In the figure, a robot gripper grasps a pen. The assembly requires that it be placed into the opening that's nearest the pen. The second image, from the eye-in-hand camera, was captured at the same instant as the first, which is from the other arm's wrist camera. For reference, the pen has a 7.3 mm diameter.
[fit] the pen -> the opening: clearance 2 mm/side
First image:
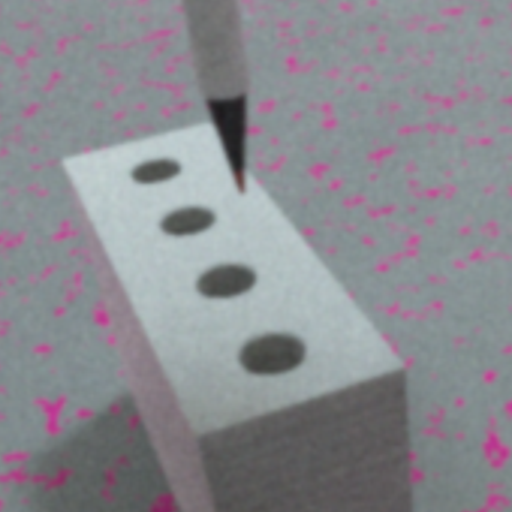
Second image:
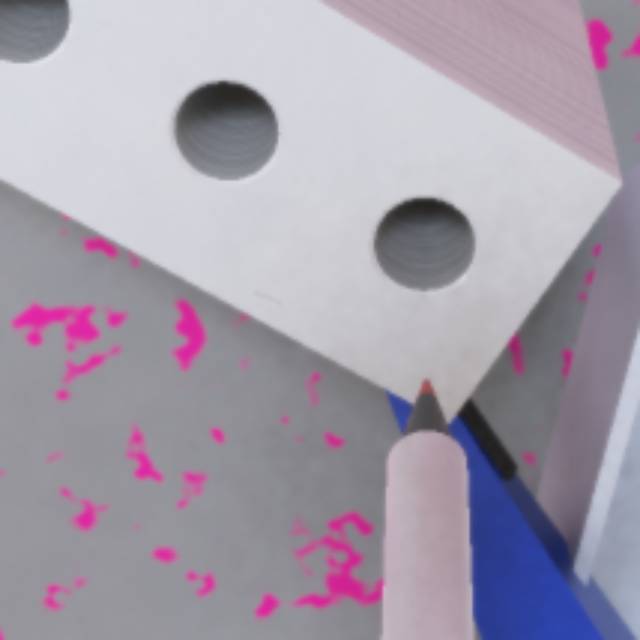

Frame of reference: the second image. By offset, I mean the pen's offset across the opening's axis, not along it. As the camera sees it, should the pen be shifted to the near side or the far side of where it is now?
the near side
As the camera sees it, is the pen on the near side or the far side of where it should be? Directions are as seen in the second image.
the far side
